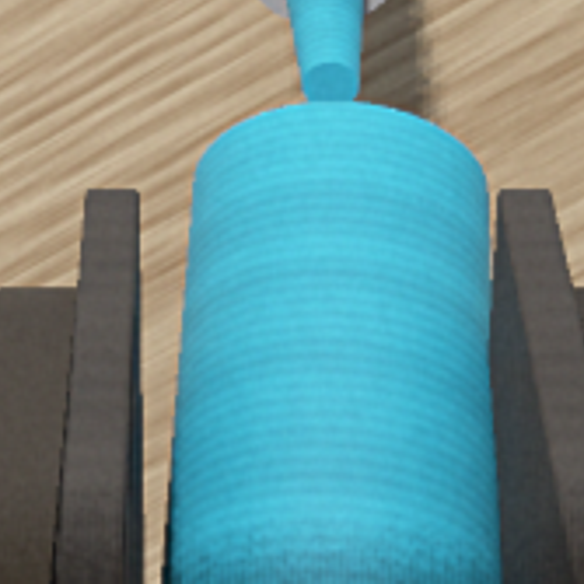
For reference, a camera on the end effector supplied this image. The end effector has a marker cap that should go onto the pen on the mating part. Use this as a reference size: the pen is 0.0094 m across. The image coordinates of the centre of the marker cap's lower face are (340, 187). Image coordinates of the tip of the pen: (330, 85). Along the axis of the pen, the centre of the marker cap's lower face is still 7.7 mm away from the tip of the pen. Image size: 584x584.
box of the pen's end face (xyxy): [302, 62, 359, 109]
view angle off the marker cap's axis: 55°
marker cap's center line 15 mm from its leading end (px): (333, 496)
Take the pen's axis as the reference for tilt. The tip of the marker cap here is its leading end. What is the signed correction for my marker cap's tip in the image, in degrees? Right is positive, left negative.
-4°
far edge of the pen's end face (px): (332, 109)
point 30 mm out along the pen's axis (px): (360, 575)
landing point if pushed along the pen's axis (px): (333, 86)
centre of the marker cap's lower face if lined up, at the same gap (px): (336, 187)
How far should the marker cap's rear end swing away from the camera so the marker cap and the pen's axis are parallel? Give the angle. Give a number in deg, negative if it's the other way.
-16
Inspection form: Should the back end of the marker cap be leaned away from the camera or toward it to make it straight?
The back end should be leaned 16° toward the camera.
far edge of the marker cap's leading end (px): (348, 270)
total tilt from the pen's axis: 17°
